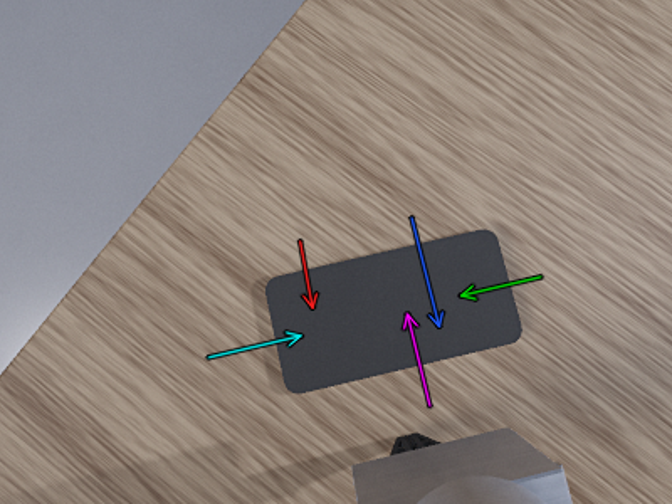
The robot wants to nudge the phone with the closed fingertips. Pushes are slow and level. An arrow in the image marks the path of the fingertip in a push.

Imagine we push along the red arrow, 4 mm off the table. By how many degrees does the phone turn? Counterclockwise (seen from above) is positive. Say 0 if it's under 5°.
15
